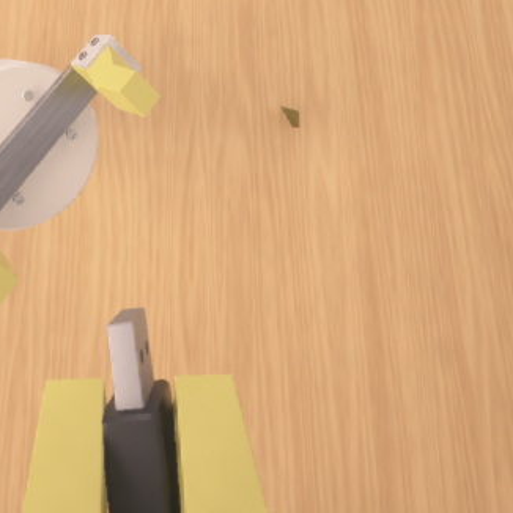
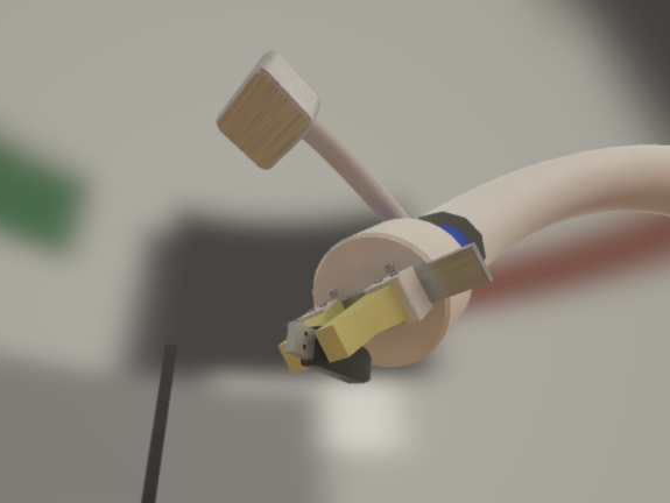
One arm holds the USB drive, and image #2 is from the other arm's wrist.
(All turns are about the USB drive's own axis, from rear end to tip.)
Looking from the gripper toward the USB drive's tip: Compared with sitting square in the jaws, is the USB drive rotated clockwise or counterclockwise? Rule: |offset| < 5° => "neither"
counterclockwise
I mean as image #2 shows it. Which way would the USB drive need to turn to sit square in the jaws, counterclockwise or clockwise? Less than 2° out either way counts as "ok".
counterclockwise
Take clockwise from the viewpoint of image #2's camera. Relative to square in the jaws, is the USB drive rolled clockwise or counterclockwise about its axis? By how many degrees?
clockwise, 10°
